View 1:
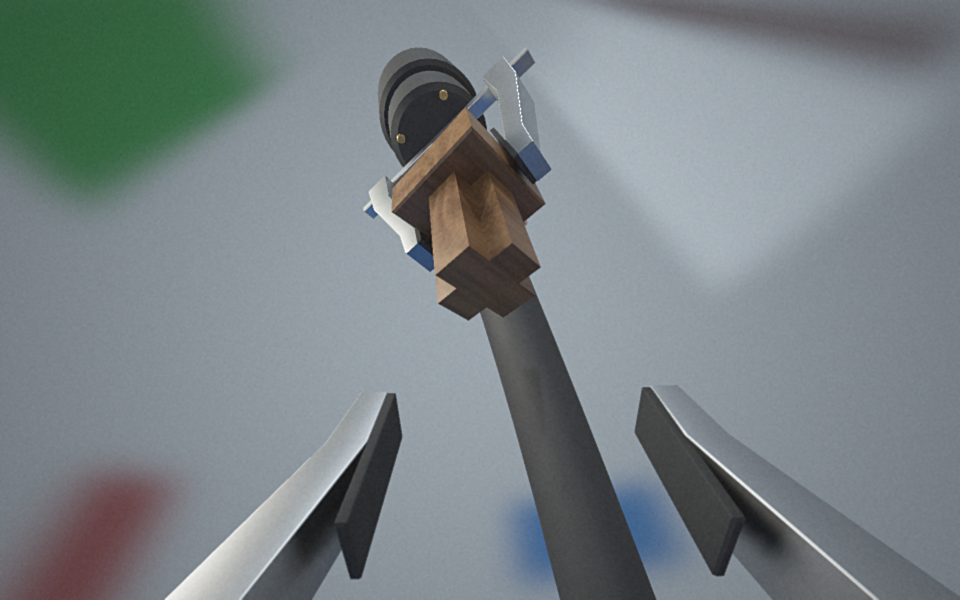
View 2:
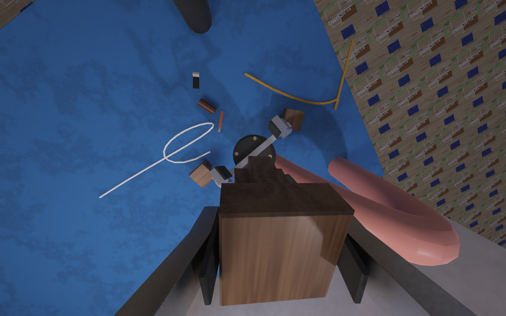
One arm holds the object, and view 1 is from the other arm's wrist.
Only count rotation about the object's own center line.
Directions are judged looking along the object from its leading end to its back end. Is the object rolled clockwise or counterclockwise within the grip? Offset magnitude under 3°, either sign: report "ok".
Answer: counterclockwise

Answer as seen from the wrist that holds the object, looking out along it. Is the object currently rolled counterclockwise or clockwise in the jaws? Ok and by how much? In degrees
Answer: clockwise, 6°

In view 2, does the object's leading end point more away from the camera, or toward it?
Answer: away

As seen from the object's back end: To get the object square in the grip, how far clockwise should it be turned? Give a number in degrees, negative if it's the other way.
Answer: -6

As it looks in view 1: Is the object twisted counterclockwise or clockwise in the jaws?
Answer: counterclockwise
